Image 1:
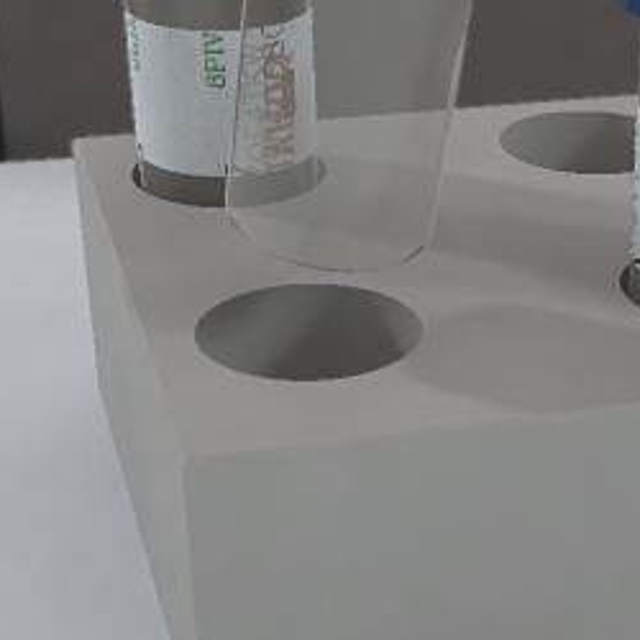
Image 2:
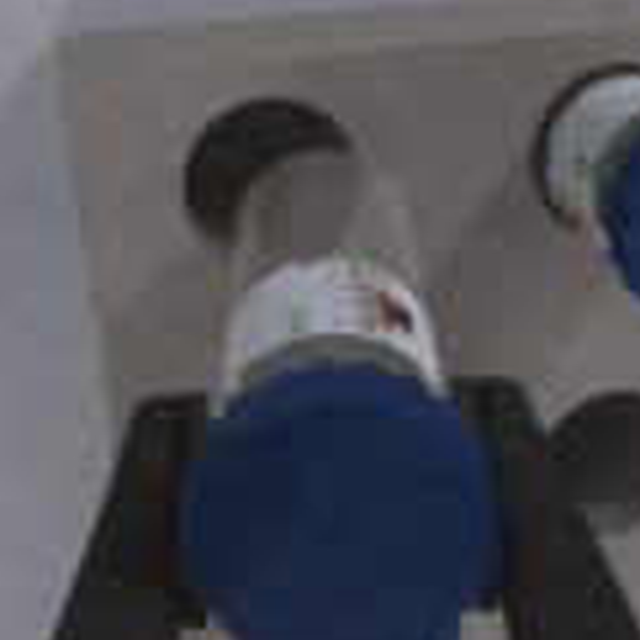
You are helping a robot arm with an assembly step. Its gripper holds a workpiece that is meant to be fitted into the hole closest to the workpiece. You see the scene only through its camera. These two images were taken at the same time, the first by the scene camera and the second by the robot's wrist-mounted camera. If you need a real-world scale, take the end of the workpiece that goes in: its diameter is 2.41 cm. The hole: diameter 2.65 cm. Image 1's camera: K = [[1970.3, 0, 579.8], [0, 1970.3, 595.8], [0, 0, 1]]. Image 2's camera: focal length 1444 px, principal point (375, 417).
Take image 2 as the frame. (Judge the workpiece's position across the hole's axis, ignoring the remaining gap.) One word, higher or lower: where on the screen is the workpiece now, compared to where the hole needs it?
lower
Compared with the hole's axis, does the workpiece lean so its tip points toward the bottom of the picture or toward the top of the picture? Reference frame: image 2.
Up
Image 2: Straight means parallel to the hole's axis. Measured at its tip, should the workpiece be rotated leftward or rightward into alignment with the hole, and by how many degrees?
Leftward, 8.9°
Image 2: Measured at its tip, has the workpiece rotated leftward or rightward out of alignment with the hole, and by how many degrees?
Rightward, 8.9°
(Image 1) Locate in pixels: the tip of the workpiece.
(329, 222)
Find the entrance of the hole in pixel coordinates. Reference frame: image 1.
(309, 330)
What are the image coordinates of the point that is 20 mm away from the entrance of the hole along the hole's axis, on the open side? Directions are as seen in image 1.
(302, 165)
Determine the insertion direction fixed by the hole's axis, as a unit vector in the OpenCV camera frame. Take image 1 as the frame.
[-0.03, 0.84, 0.54]
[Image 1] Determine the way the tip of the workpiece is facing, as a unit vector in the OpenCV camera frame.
[-0.19, 0.76, 0.63]
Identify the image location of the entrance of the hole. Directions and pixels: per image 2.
(272, 189)
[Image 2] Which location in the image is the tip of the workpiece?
(322, 229)
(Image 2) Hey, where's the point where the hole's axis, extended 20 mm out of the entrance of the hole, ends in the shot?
(294, 223)
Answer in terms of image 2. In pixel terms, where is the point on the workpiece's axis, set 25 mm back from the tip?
(326, 305)
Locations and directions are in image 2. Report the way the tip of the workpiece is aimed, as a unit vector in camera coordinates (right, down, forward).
[-0.05, -0.49, 0.87]
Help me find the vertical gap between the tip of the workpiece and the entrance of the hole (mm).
11
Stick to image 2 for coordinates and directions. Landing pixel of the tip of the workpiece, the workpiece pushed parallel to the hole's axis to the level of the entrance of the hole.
(309, 211)
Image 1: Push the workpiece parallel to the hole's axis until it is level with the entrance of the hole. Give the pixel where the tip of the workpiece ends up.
(332, 308)
